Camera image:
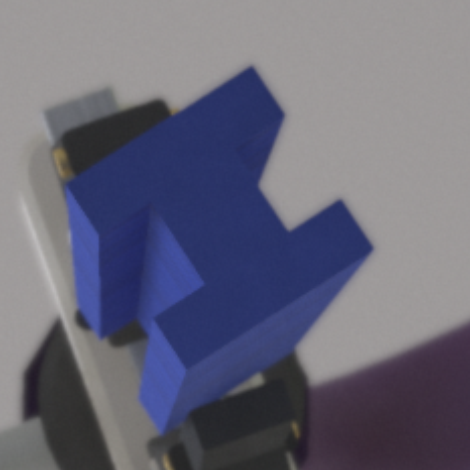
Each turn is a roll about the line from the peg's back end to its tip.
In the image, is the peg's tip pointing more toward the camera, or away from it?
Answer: Toward
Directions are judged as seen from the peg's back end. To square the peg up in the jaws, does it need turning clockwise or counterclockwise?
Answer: Counterclockwise
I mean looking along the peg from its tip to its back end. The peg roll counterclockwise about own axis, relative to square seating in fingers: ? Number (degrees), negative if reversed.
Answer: 13
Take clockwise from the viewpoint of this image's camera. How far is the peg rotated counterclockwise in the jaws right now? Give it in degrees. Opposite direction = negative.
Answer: 13
